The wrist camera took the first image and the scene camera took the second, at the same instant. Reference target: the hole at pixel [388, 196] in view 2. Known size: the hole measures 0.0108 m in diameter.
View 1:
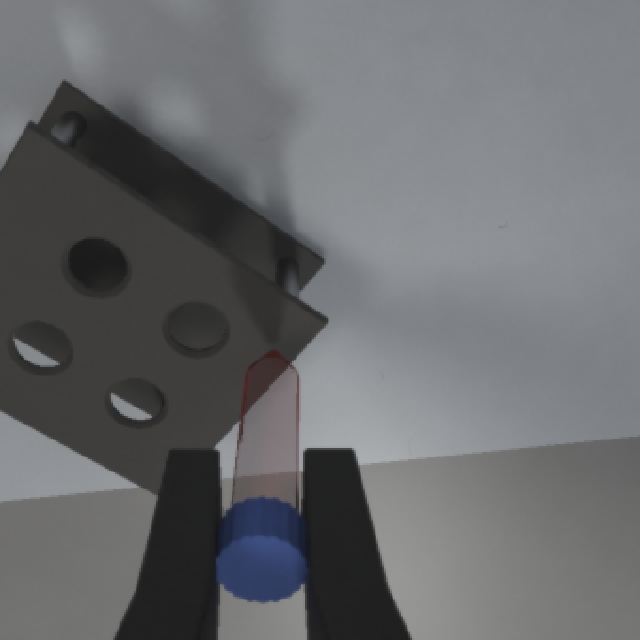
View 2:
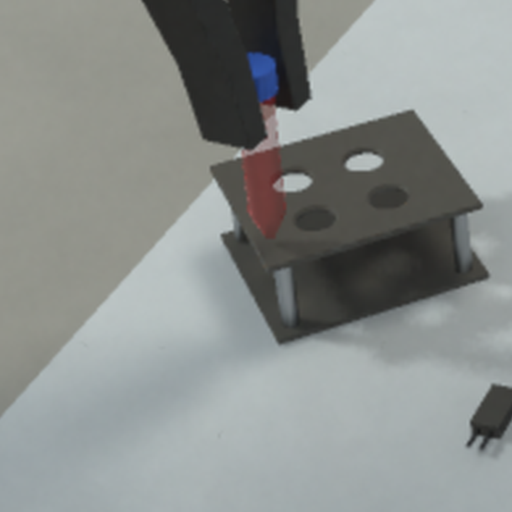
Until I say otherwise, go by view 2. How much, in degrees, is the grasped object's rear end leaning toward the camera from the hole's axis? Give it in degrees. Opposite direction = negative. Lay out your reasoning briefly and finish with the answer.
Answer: If it were straight, the grasped object would be seen about 55° from end-on
It's seen about 54° from end-on
Its rear end leans 55 - 54 = 1° toward the camera, so its tip points away from the camera
Answer: +1
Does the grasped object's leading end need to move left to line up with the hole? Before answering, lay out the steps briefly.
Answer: Tip at [270, 236], hole at [388, 196]
Gap along the axis ≈ 1.8 mm
Pushed straight in, it lands at [271, 242]
Its miss has a component of 122.5 px left
Scale that way ≈ 3.73 px/mm
Offset = 122.5 / 3.73 = 32.8 mm
Answer: No
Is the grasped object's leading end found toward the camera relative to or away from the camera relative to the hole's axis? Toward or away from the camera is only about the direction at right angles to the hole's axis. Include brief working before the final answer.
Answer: View 2: tip at [270, 236], hole at [388, 196]
View 1: tip at [273, 355], hole at [96, 267]
Let g be the gap along the axis, d the offset away from view 2's camera, and s the offset to the right in view 2
s ≈ -32.8 mm
In view 2 it looks -6.7 mm out along the axis: 0.83 g + 0.56 d + 0.02 s = -6.7
In view 1 it looks 1.7 mm out along the axis: 0.5 g + 0.79 d - 0.35 s = 1.7
Solving: g = 1.9 mm, d = -13.6 mm
Answer: Toward
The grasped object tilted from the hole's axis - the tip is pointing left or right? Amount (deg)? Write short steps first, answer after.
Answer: Tip at [270, 236]
50 mm back along its center line: [252, 80]
If it were straight, that would be at [246, 79]
The difference has a component of 5.8 px right
At about 3.98 px/mm, that's 5.8 / 3.98 = 1.5 mm
Its rear end leans asin(1.5 / 50) = 2° that way, so its tip points left
Answer: 2° left
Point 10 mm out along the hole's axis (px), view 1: [84, 295]
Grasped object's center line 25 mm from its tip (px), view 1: [269, 435]
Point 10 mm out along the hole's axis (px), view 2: [385, 166]
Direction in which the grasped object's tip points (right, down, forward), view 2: [-0.02, 0.86, 0.51]
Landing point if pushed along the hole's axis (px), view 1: [273, 349]
